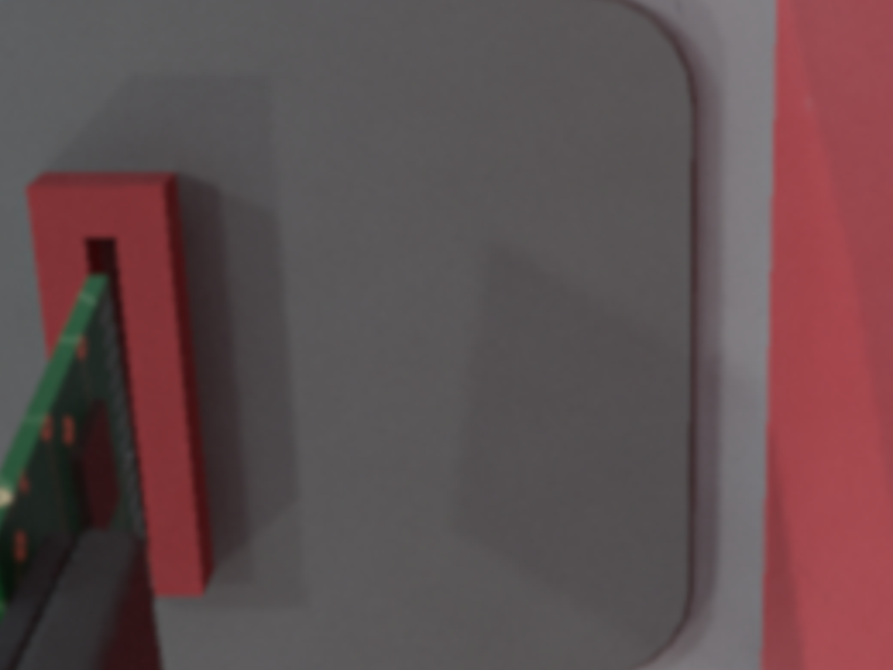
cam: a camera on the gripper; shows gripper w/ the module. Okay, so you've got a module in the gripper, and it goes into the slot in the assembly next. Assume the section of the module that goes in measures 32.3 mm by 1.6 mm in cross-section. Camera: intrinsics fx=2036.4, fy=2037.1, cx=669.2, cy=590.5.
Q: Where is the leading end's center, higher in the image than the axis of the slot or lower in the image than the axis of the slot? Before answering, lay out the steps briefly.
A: Leading end at (123, 445), slot at (118, 400)
Gap along the axis ≈ 35.1 mm
Pushed straight in, it lands at (198, 328)
Its miss has a component of 71.5 px toward the top of the picture
Scale that way ≈ 9.46 px/mm
Offset = 71.5 / 9.46 = 7.6 mm
Answer: Higher
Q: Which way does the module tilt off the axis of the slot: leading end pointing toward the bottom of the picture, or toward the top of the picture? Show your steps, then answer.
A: Leading end at (123, 445)
10 mm back along its center line: (100, 509)
If it were straight, that would be at (97, 487)
The difference has a component of 23.3 px toward the bottom of the picture
At about 11.56 px/mm, that's 23.3 / 11.56 = 2.0 mm
Its rear end leans asin(2.0 / 10) = 12° that way, so its leading end points toward the top of the picture
Answer: Up
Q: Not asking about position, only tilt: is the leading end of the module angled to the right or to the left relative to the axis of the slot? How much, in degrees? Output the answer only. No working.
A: 0°
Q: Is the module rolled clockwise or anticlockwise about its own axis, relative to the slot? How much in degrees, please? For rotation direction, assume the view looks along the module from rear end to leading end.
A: 1° clockwise
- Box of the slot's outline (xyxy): [83, 237, 150, 552]
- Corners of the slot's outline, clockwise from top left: (83, 237), (115, 237), (150, 552), (120, 552)
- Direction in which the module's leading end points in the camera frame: [-0.03, -0.58, 0.81]
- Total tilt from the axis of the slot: 12°
